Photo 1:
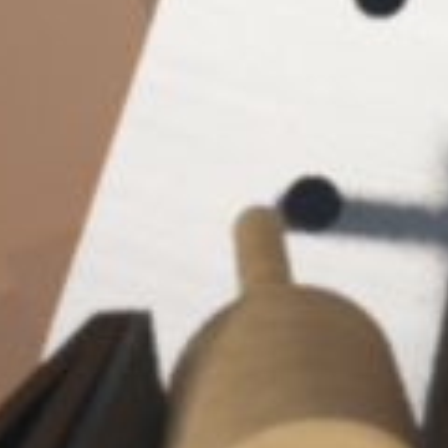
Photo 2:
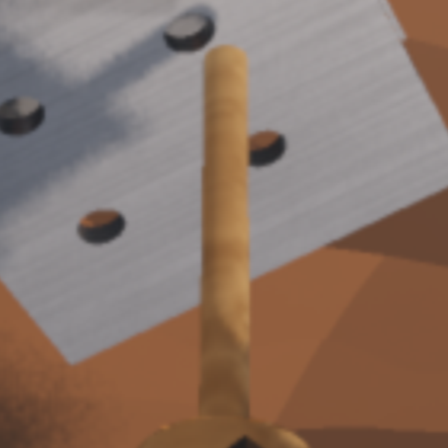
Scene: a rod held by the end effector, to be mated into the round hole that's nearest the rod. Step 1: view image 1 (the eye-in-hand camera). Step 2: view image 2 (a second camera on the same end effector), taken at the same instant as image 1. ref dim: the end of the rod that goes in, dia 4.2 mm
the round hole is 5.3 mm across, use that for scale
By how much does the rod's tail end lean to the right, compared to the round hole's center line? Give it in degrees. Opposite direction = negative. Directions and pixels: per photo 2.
-15

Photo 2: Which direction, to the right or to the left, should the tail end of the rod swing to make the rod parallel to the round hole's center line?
Right

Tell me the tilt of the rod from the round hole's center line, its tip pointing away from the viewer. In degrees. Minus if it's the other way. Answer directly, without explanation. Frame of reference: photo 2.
-5

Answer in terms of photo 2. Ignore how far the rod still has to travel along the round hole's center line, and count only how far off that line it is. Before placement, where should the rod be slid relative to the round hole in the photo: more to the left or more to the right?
It should be slid more to the left.

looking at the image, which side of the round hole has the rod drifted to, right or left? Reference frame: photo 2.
right

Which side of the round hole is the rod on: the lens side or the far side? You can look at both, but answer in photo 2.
the lens side

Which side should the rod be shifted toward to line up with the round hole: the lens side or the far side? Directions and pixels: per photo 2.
the far side

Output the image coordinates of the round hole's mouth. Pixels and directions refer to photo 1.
(312, 203)

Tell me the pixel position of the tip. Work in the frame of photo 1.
(257, 228)

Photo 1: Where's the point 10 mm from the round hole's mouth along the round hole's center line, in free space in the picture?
(287, 230)

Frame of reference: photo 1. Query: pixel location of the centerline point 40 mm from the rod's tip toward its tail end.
(282, 391)

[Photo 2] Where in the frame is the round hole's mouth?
(189, 33)

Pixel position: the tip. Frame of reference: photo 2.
(225, 59)

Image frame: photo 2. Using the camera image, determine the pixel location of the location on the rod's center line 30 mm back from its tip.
(224, 335)

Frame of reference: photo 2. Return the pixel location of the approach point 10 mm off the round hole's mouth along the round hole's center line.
(211, 100)

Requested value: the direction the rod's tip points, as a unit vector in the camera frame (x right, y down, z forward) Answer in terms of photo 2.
[0.03, -0.68, 0.73]

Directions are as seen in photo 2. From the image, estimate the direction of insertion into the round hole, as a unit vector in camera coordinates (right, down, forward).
[-0.20, -0.55, 0.81]

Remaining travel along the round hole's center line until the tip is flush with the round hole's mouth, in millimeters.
7.1 mm

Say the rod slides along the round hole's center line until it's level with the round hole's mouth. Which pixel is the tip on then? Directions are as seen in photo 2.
(209, 12)

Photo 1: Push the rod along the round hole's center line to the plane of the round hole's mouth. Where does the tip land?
(276, 209)
